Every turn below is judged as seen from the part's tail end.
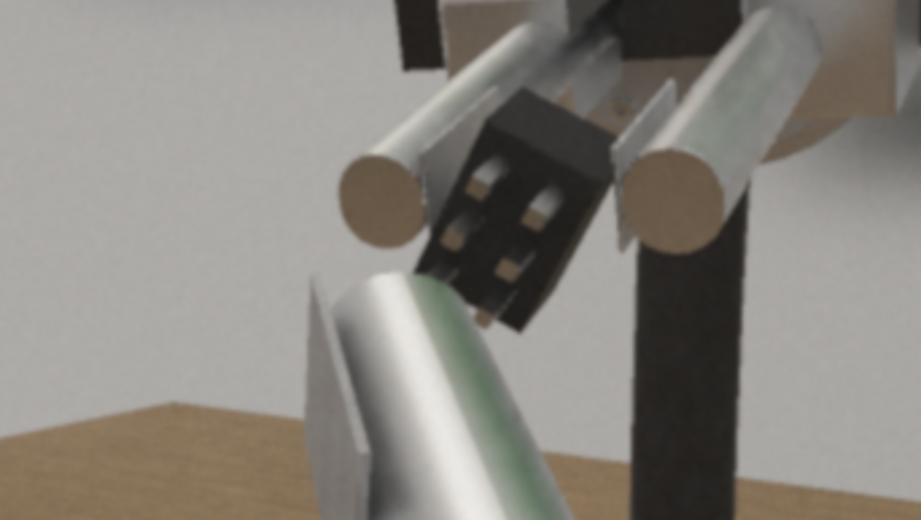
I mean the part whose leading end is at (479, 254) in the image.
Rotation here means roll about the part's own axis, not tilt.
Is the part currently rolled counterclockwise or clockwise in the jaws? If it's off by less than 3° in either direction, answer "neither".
Counterclockwise
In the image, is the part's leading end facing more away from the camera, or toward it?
Toward
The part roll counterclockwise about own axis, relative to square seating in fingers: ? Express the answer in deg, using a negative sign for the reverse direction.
30.5
